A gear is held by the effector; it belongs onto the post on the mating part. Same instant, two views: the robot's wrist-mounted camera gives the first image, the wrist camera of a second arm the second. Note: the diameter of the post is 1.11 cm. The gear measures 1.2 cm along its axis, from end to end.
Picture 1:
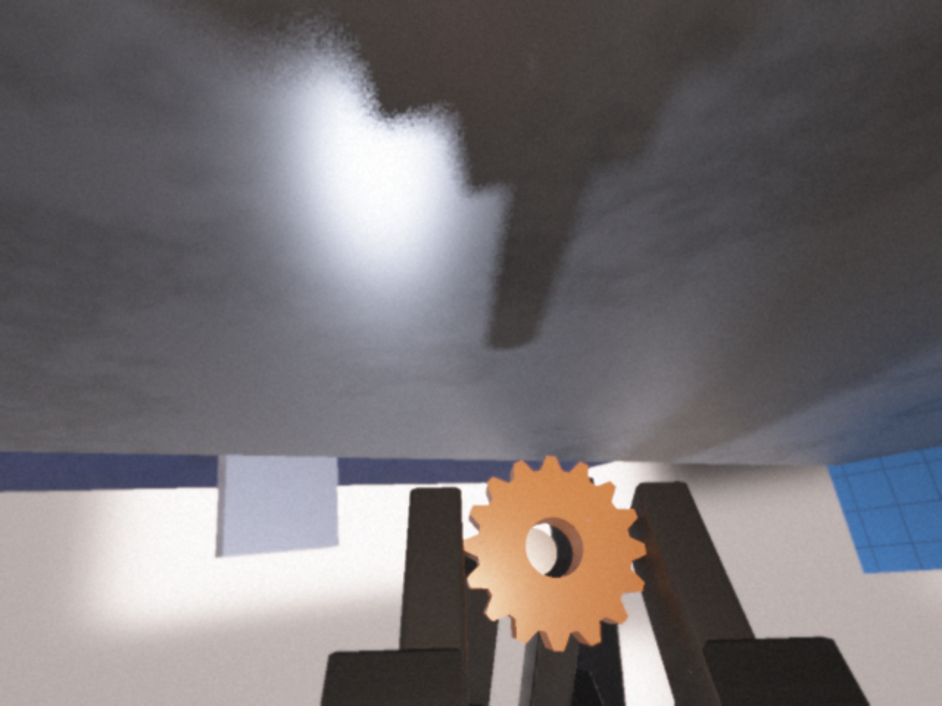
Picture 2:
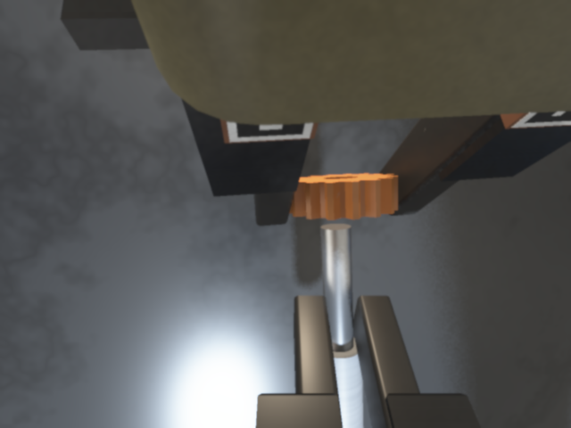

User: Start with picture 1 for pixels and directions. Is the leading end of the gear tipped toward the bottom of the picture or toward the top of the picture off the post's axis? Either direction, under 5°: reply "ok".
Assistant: ok

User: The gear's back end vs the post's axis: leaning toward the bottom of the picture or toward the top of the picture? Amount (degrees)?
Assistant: 0°

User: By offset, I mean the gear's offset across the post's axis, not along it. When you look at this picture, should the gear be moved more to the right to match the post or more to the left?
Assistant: left

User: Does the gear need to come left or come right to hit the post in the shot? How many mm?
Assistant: Left, 2.1 mm

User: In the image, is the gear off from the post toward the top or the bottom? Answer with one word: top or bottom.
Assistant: bottom

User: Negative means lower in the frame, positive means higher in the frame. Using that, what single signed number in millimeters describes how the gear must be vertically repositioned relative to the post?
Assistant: +0.7 mm

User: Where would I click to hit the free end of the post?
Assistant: (533, 551)

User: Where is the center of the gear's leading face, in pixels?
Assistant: (546, 552)

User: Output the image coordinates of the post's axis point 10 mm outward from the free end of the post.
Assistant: (539, 547)

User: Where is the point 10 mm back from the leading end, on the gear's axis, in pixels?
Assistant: (553, 547)

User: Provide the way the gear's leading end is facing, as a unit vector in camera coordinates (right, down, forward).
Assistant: [-0.02, 0.43, 0.90]

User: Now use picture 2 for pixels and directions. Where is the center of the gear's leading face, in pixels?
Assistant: (341, 209)

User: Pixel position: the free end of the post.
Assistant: (335, 226)

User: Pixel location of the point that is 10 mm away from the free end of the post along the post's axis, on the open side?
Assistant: (334, 199)

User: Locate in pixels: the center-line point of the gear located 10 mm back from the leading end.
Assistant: (340, 182)

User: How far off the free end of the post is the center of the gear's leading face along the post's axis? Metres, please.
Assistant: 0.0063 m

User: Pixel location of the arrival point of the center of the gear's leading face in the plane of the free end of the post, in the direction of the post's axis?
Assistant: (341, 226)

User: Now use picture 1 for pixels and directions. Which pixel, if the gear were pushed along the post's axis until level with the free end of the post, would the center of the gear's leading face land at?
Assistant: (542, 554)

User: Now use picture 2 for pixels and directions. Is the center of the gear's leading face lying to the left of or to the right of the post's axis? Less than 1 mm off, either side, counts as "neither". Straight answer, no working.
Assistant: Right

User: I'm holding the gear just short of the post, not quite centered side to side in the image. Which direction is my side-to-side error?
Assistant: Rightward.

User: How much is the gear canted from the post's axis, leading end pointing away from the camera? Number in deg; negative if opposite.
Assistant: 0
